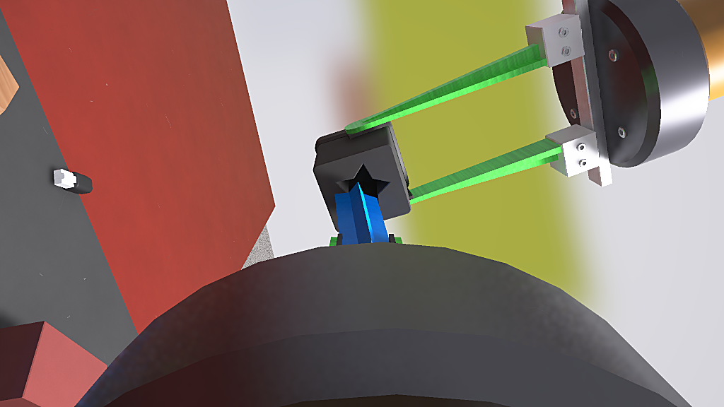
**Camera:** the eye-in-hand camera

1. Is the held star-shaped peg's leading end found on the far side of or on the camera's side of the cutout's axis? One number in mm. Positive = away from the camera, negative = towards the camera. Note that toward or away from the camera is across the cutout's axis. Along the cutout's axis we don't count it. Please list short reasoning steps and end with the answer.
Tip at (354, 201), cutout at (362, 190)
Gap along the axis ≈ 1.6 mm
Pushed straight in, it lands at (354, 200)
Its miss has a component of 9.8 px away from the camera
Scale that way ≈ 2.22 px/mm
Offset = 9.8 / 2.22 = 4.4 mm
=> 4.4
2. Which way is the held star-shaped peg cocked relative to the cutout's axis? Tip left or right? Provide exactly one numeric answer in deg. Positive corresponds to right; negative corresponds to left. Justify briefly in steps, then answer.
Tip at (354, 201)
30 mm back along its center line: (361, 233)
If it were straight, that would be at (353, 236)
The difference has a component of 7.3 px right
At about 2.79 px/mm, that's 7.3 / 2.79 = 2.6 mm
Its tail end leans asin(2.6 / 30) = 5° that way, so its tip points left
=> -5
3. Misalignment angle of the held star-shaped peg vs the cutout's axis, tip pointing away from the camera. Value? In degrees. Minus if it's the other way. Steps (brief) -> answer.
If it were straight, the held star-shaped peg would be seen about 24° from end-on
It's seen about 23° from end-on
Its tail end leans 24 - 23 = 1° towards the camera, so its tip points away from the camera
=> 1
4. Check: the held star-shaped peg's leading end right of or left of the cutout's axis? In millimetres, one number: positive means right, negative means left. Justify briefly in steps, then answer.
Tip at (354, 201), cutout at (362, 190)
Gap along the axis ≈ 1.6 mm
Pushed straight in, it lands at (354, 200)
Its miss has a component of 8.0 px left
Scale that way ≈ 2.43 px/mm
Offset = 8.0 / 2.43 = 3.3 mm
=> -3.3
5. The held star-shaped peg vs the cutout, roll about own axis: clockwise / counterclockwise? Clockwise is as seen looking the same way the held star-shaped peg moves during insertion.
clockwise
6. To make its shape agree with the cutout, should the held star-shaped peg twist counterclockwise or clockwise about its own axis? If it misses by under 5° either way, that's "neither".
counterclockwise
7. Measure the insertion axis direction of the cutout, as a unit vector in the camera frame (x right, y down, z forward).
[0.00, -0.42, 0.91]
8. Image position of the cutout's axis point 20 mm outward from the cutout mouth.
(363, 211)
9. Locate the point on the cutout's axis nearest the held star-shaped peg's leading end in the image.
(362, 191)
